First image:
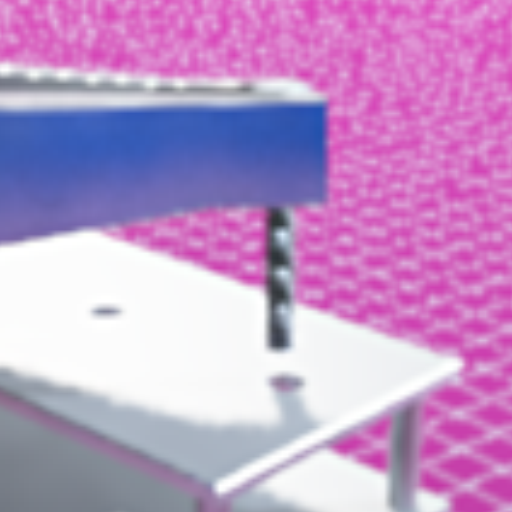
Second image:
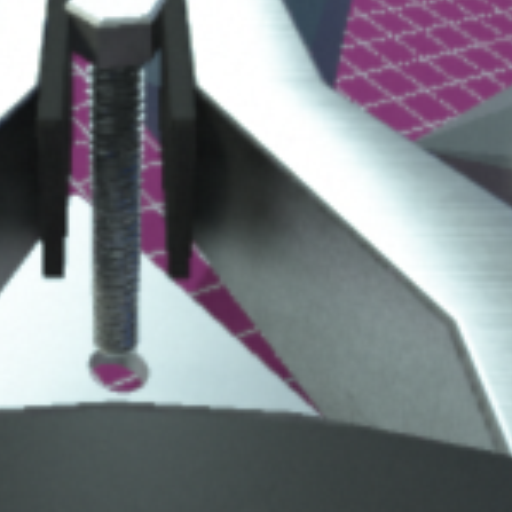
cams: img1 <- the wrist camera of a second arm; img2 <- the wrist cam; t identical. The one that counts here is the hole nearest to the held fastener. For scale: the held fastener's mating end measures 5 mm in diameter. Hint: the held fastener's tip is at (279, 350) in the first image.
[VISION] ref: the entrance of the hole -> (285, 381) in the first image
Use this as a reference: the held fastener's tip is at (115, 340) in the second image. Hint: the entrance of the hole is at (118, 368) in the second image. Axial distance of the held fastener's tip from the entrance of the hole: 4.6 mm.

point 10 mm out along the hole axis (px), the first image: (288, 319)
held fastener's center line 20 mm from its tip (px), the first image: (280, 217)
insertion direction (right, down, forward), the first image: [-0.02, 0.96, 0.29]
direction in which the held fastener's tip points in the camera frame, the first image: [0.00, 0.99, 0.13]
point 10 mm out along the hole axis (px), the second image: (136, 295)
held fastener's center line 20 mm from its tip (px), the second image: (115, 179)
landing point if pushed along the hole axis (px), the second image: (108, 373)
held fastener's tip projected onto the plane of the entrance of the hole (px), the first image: (278, 378)
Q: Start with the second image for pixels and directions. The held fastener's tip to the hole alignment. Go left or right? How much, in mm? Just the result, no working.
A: 0.9 mm right
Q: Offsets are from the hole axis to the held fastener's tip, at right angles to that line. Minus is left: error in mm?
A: -0.9 mm
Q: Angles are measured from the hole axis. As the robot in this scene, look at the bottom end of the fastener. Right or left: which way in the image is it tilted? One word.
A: right
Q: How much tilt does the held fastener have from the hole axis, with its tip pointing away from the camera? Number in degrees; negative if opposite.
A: 1.8
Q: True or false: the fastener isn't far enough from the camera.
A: True
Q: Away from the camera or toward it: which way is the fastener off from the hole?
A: toward
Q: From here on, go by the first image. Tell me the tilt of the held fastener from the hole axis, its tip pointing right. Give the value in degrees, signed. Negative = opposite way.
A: 1.8
